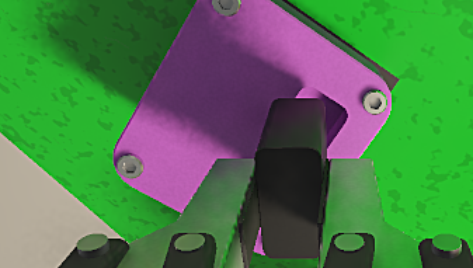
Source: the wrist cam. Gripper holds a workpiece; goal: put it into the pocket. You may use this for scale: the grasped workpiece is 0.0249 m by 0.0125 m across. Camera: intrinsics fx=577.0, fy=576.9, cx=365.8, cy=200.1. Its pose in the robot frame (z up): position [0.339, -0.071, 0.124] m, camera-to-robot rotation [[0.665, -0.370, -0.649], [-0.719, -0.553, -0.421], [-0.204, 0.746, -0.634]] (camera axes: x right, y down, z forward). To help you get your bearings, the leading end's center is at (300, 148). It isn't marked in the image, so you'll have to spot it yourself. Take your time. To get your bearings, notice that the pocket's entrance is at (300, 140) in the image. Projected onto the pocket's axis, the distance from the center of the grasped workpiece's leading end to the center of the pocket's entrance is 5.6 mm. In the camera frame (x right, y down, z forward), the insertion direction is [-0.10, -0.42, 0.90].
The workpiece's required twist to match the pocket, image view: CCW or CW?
CW
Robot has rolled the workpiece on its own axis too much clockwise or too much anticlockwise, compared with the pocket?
anticlockwise
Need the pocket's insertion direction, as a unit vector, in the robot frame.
[-0.50, -0.08, -0.86]
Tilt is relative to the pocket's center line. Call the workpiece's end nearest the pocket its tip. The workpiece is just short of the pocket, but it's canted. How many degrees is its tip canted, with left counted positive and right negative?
-3.5°
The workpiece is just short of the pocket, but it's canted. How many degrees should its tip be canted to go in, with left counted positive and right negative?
+3.5°
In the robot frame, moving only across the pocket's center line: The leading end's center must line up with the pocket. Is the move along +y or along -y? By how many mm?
0.0 mm
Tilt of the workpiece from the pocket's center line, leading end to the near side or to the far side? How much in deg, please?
Near side, 4.2°
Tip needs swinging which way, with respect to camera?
Away from the camera.
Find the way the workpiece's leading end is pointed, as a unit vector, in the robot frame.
[-0.42, -0.08, -0.91]
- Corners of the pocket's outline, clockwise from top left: (305, 82), (352, 112), (295, 194), (249, 167)
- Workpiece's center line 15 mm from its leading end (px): (295, 176)
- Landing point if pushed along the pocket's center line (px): (300, 140)
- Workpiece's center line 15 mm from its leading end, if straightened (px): (300, 171)
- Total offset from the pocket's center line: 0.0 mm
